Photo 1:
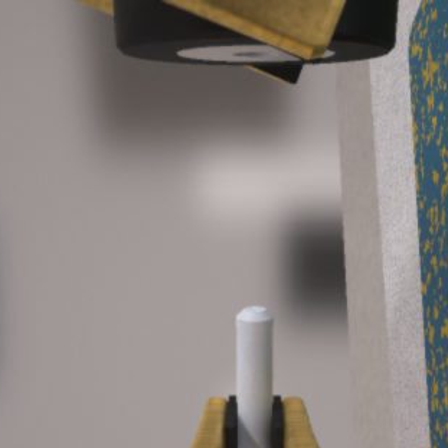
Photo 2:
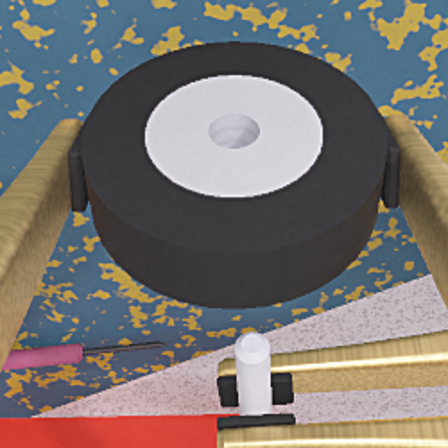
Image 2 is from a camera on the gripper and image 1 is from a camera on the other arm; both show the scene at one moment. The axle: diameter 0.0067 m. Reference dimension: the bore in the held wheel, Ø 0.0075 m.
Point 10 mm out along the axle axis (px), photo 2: (250, 311)
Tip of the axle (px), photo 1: (254, 309)

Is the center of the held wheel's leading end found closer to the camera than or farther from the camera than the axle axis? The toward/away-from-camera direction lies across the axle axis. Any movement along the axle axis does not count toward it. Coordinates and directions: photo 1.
Farther

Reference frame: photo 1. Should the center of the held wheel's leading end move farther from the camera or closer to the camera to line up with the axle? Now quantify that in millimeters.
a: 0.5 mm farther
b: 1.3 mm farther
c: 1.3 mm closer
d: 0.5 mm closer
c
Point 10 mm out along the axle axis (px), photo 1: (254, 253)
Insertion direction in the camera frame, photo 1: [0.00, 0.95, 0.31]
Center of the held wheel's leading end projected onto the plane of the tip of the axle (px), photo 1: (255, 307)
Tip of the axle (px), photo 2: (251, 343)

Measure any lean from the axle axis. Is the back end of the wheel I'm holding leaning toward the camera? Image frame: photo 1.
Yes.

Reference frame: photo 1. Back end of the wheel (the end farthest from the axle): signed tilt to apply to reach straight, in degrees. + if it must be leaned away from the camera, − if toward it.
2.0°
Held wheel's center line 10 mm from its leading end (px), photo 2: (234, 141)
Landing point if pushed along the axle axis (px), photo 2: (244, 343)
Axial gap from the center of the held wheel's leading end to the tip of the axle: 41.7 mm
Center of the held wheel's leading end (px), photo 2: (234, 189)
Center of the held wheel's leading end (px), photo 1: (255, 54)
